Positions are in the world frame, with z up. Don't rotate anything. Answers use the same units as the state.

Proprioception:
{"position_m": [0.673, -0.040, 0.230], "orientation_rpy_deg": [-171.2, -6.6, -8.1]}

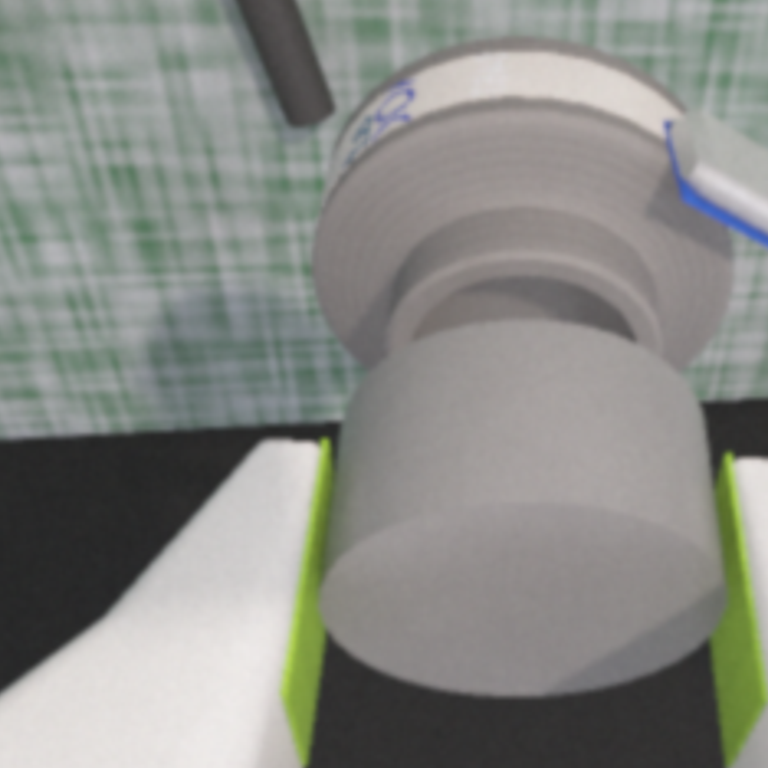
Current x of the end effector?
0.673 m
